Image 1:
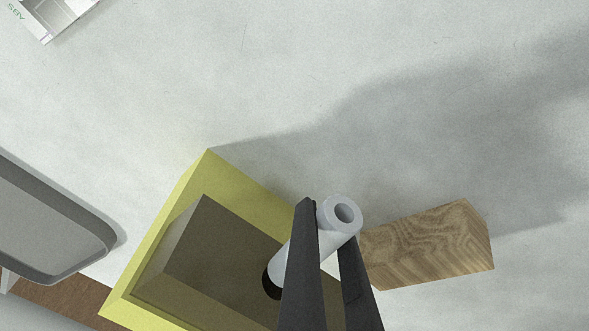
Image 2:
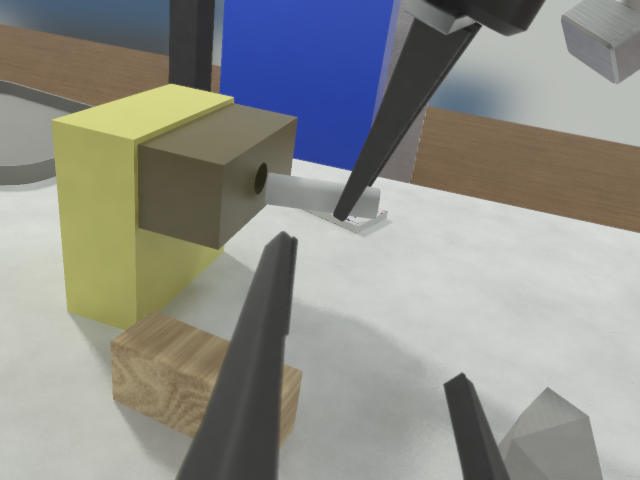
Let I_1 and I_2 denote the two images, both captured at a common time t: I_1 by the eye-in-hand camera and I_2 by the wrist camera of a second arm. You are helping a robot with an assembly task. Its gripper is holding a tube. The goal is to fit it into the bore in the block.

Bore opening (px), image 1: (276, 281)
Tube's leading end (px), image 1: (283, 271)
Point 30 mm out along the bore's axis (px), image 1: (317, 265)
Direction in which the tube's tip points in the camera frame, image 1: [-0.39, 0.57, 0.72]
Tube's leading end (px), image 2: (267, 188)
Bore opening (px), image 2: (261, 178)
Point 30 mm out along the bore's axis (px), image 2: (315, 192)
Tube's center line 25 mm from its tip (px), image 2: (314, 195)
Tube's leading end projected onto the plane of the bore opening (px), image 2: (260, 186)
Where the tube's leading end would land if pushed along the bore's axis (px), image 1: (278, 273)
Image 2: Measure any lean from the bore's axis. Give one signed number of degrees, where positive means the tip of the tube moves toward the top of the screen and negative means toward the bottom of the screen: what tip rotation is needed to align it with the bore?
6
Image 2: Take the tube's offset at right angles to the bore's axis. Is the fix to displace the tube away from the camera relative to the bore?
No
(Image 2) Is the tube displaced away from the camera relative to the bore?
Yes
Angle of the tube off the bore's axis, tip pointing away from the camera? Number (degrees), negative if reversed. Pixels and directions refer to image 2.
-13
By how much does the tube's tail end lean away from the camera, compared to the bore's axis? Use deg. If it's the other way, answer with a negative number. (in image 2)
+13
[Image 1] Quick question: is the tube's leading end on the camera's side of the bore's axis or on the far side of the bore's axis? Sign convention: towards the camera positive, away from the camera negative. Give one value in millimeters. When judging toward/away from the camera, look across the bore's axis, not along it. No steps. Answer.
-3.1
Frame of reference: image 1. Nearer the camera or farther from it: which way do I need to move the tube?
Nearer the camera.
